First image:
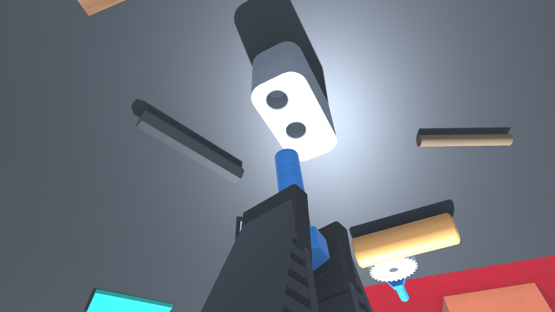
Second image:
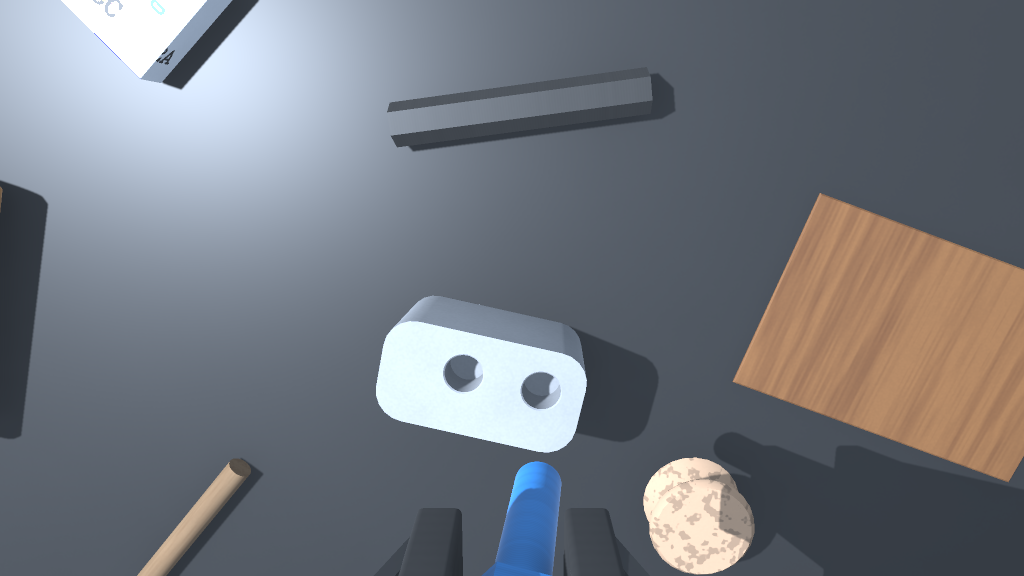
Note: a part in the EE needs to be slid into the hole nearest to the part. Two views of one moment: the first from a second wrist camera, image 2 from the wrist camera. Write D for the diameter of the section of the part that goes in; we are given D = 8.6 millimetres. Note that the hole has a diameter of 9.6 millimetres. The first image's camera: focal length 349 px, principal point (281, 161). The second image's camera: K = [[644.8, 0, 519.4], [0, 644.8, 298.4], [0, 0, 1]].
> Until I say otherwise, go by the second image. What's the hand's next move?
Tilt the part's back end 4 degrees right, pivoting on its leading end. Shift the part 2.9 mm closer to the camera. Then guide it straight in.
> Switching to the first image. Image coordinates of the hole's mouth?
(277, 100)
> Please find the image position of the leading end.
(286, 157)
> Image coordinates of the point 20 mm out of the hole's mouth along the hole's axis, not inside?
(278, 127)
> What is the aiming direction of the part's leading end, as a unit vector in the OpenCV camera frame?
[-0.09, -0.71, 0.70]
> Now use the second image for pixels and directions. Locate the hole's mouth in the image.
(541, 391)
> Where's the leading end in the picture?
(538, 482)
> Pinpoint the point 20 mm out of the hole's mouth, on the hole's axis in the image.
(539, 423)
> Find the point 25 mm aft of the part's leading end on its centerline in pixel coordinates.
(523, 567)
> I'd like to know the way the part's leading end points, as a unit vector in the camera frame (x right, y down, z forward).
[0.11, -0.22, 0.97]
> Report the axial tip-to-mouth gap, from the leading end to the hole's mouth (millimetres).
40.5 mm
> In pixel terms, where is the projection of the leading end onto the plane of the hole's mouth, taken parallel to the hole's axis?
(541, 402)
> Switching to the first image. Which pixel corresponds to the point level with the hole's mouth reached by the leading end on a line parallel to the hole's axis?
(282, 96)
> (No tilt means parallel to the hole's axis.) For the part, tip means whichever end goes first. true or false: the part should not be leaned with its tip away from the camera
false
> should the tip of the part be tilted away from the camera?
yes
